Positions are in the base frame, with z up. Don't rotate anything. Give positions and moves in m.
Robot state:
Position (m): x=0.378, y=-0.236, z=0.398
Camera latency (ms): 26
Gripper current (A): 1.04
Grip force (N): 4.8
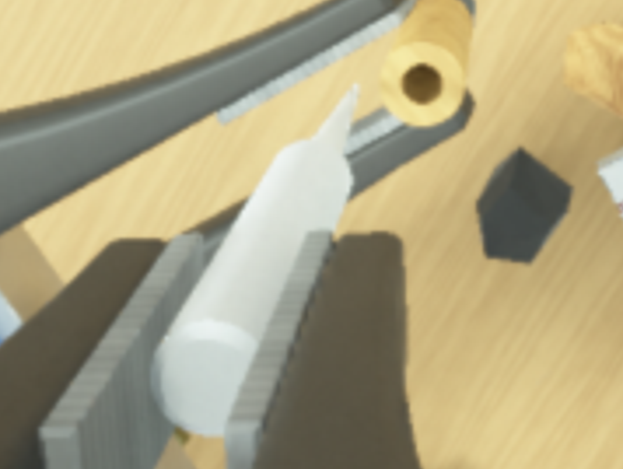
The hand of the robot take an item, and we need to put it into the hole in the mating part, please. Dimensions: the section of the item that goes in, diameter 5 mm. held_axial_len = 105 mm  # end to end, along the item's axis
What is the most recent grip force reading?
4.8 N
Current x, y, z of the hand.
x=0.378, y=-0.236, z=0.398
